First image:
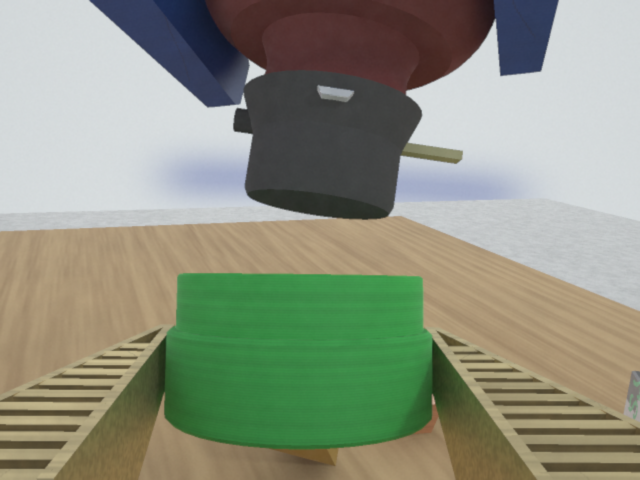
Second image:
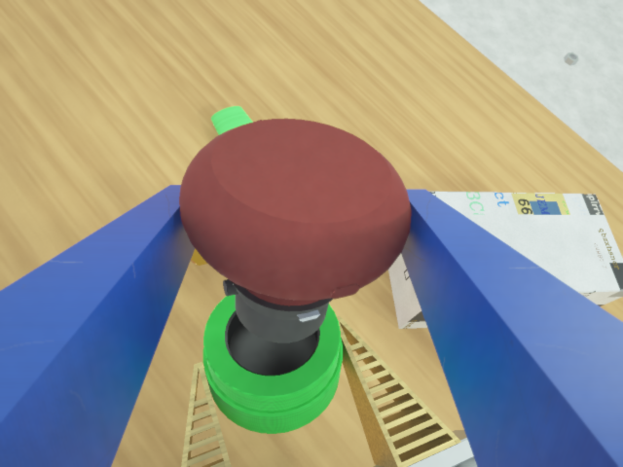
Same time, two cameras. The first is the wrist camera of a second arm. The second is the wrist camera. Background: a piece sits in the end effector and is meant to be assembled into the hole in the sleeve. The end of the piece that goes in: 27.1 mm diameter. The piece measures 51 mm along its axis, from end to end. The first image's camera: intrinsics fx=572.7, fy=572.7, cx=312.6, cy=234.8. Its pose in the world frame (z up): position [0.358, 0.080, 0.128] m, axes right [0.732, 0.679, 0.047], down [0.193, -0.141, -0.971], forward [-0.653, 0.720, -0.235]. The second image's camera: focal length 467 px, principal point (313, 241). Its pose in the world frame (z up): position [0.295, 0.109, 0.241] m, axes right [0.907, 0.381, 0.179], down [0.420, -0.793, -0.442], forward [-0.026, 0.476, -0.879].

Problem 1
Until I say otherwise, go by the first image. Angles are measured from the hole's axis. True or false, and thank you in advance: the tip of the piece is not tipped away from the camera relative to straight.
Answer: True

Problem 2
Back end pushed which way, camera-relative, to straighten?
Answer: Toward the camera.

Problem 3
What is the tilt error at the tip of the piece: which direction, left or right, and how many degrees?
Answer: Left, 8°

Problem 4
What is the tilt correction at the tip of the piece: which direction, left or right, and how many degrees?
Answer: Right, 8°
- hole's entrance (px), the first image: (300, 275)
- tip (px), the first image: (317, 205)
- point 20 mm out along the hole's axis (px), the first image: (302, 164)
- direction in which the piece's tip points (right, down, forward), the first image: [-0.14, 0.98, -0.11]
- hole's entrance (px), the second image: (272, 332)
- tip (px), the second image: (280, 306)
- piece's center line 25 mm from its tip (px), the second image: (290, 245)
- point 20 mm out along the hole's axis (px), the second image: (270, 293)
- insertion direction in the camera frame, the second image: [-0.04, 0.68, 0.73]
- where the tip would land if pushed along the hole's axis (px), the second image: (281, 329)
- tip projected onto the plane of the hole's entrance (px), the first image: (316, 275)

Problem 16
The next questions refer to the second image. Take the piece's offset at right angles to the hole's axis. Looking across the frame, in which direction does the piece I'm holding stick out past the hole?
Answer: To the right.
